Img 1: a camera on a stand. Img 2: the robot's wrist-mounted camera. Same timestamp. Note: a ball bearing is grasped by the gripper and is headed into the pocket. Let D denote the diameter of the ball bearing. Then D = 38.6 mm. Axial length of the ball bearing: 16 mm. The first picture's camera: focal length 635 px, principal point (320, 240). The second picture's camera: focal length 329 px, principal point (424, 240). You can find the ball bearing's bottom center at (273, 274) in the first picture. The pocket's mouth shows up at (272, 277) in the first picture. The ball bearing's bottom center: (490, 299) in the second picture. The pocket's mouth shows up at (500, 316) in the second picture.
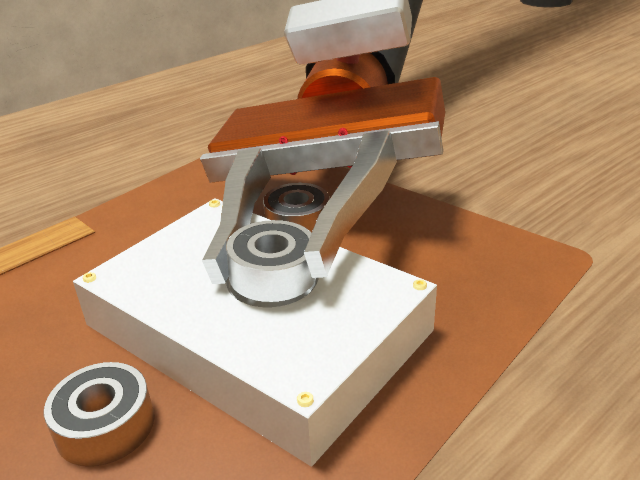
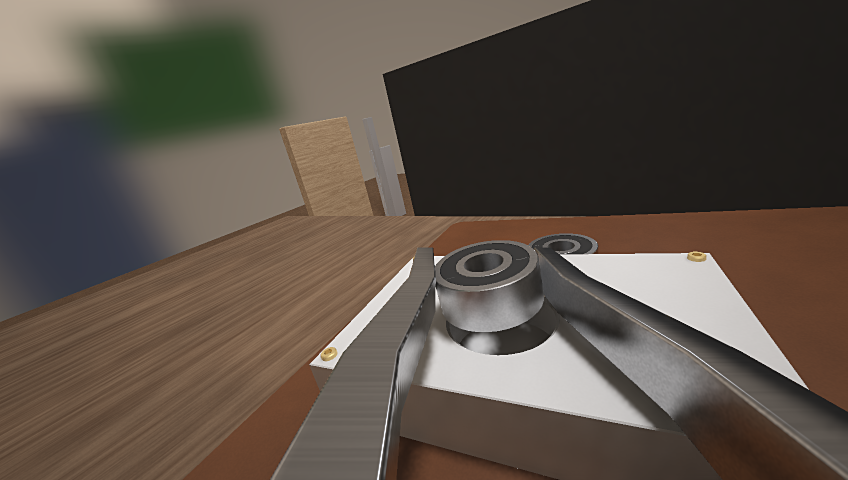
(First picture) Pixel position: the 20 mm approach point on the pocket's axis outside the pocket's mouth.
(268, 241)
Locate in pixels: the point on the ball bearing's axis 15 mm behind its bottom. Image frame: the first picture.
(271, 246)
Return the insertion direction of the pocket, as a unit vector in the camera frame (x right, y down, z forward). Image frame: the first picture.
[0.04, 0.83, 0.55]
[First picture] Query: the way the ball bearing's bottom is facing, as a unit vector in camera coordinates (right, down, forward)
[0.00, 0.83, 0.55]
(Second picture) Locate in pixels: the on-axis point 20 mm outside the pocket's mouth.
(493, 269)
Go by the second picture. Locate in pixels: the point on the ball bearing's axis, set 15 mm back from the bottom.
(483, 265)
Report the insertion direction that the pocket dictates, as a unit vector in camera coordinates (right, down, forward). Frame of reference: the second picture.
[0.20, 0.92, 0.34]
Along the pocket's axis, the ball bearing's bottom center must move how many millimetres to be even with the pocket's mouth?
5.5 mm
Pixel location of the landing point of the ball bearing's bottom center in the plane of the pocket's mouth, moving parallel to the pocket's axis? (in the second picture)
(492, 311)
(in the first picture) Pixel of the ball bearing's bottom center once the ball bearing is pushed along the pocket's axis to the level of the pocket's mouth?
(274, 283)
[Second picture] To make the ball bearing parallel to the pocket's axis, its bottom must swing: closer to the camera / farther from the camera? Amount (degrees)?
Closer, 0.8 degrees
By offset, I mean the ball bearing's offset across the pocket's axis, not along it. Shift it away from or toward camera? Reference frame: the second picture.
Toward
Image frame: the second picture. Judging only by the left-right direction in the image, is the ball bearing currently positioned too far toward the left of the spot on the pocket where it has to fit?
Yes
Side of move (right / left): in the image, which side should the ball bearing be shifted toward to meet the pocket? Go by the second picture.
Right
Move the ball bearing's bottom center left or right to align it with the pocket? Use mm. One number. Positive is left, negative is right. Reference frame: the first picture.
0.4
